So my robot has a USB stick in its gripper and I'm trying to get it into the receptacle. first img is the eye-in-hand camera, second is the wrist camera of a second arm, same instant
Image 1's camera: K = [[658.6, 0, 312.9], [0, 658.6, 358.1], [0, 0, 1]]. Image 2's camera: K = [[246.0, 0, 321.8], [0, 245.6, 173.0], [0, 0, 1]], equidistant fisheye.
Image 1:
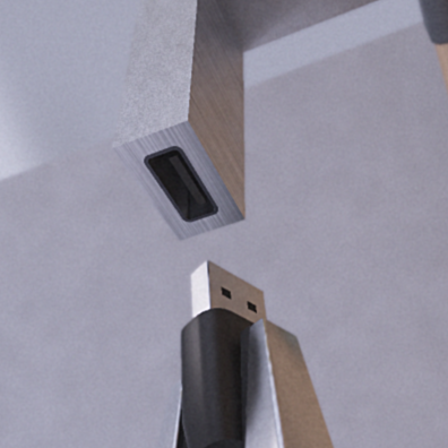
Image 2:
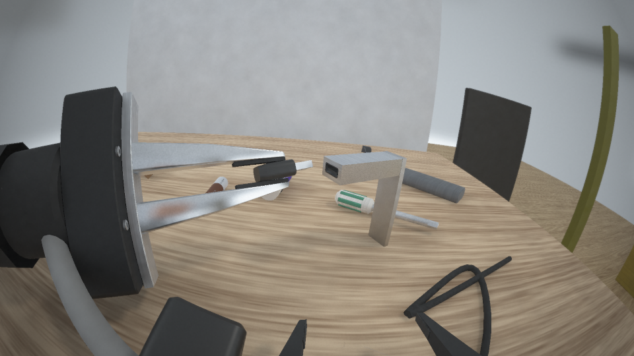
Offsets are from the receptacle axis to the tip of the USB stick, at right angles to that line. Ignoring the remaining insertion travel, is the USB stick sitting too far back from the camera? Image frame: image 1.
Yes.
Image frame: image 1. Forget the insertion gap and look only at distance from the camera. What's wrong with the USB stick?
Too far from the camera.
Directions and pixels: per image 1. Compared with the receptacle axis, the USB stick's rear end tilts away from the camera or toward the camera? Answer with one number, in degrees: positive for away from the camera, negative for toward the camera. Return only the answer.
-2.3
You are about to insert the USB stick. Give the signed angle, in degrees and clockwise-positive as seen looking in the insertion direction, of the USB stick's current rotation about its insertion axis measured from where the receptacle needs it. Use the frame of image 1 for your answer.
-25.2°
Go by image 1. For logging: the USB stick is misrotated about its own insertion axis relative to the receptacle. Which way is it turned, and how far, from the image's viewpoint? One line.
counterclockwise 25.2 degrees
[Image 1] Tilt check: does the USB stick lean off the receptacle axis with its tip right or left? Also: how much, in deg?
Left, 3.9°
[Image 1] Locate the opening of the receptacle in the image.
[182, 186]
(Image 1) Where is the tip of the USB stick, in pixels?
[227, 282]
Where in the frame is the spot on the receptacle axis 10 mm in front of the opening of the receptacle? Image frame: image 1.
[179, 230]
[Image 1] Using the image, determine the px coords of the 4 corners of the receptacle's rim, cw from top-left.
[146, 159], [177, 148], [216, 210], [187, 220]
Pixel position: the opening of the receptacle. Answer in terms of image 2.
[331, 170]
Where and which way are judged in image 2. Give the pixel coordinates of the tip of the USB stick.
[308, 164]
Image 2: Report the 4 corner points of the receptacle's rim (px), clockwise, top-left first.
[326, 162], [337, 169], [337, 177], [325, 170]
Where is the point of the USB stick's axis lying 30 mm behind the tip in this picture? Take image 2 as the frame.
[263, 173]
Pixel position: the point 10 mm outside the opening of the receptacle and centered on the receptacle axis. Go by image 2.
[317, 171]
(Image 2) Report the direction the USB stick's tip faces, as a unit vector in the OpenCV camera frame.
[0.85, -0.18, 0.49]
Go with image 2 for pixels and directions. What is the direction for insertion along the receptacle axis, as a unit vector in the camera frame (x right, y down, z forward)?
[0.85, -0.10, 0.52]
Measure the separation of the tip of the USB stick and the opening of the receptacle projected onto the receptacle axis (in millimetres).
8 mm
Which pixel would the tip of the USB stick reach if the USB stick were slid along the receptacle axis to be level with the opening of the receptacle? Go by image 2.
[318, 163]
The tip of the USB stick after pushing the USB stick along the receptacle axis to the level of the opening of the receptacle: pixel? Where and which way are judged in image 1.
[228, 250]
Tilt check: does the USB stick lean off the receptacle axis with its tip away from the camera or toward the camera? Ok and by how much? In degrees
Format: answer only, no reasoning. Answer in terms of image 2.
Toward, 1.5°
